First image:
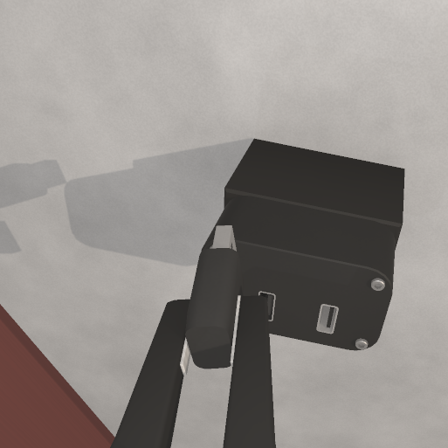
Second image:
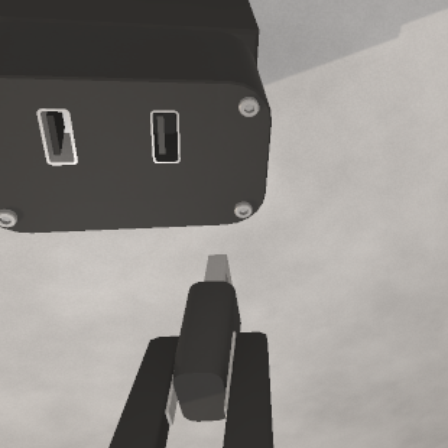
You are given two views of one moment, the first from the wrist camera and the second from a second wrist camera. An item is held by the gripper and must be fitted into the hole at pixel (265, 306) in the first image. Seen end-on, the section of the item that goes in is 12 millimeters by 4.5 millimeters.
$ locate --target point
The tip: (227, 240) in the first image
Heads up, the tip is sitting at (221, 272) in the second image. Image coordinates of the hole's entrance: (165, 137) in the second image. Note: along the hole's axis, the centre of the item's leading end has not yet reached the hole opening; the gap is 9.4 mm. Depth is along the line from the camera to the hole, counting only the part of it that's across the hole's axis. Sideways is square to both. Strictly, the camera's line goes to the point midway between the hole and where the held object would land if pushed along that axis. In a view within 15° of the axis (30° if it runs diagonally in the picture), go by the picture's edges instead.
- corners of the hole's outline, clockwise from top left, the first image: (259, 291), (274, 294), (271, 320), (257, 317)
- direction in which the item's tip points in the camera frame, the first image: [-0.06, -0.63, 0.77]
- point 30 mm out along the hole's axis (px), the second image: (171, 225)
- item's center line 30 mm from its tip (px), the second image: (206, 366)
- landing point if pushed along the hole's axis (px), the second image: (217, 247)
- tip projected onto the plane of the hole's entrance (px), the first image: (236, 222)
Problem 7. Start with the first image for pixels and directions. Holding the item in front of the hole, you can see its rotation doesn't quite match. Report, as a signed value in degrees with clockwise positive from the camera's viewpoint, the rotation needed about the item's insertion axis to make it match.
+9 degrees
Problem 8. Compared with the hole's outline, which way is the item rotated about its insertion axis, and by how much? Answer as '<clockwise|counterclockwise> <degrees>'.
counterclockwise 9
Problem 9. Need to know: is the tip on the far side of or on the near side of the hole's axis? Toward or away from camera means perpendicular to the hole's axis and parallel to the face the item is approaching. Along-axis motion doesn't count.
near side
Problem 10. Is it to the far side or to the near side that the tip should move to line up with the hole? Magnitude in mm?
far side, 30 mm
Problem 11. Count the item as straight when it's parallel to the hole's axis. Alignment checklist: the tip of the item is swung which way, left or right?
left
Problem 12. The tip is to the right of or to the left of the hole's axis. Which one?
left
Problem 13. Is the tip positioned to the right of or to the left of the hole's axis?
left
